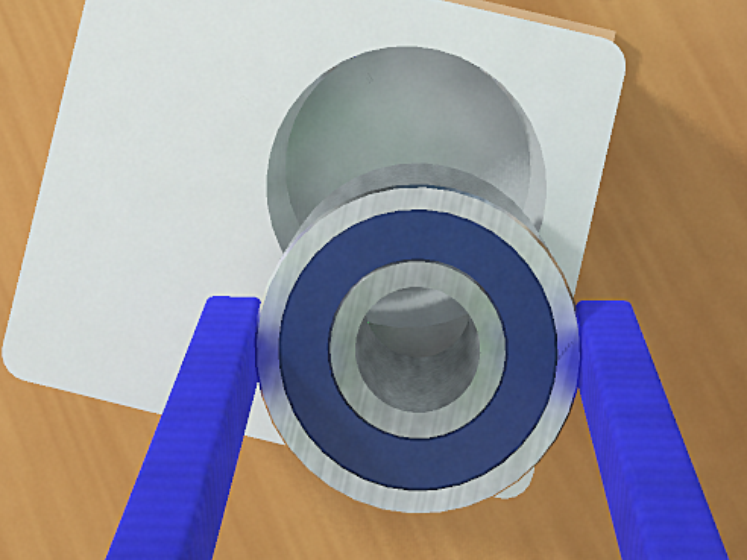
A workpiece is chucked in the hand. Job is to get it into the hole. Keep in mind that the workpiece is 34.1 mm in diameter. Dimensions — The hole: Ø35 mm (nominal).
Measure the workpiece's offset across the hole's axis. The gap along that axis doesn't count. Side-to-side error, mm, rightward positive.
1 mm
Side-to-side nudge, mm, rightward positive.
-1 mm
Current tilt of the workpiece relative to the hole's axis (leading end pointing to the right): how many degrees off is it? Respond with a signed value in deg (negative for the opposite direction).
0
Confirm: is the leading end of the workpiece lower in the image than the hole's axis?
yes
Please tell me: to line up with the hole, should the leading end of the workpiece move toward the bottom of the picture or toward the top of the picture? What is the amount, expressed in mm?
up, 14 mm
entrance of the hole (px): [405, 186]
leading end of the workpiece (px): [417, 303]
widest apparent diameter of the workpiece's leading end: 282 px
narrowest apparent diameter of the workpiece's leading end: 277 px
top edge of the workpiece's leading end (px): [417, 163]
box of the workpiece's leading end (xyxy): [278, 163, 557, 444]
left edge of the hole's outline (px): [266, 185]
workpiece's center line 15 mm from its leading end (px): [417, 347]
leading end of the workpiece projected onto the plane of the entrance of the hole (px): [417, 297]
